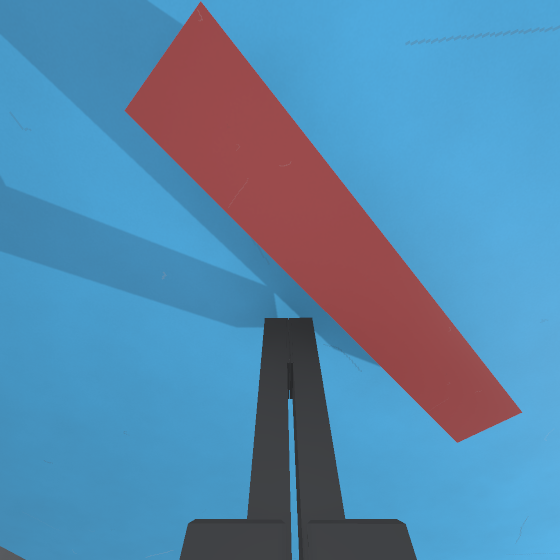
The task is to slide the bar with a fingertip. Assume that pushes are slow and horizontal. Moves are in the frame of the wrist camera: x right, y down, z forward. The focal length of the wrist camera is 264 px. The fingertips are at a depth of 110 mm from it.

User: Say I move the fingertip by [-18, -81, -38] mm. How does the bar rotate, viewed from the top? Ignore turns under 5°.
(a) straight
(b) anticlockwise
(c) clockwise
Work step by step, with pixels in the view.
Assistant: The push goes from [288, 335] to [228, 69].
In the view, it goes mostly up.
The center of mass is at [359, 277]. Projected to the push's height, it's at [355, 270].
The push's line passes left of the center of mass.
Pushing up, left of the center of mass, turns it clockwise.
Answer: c
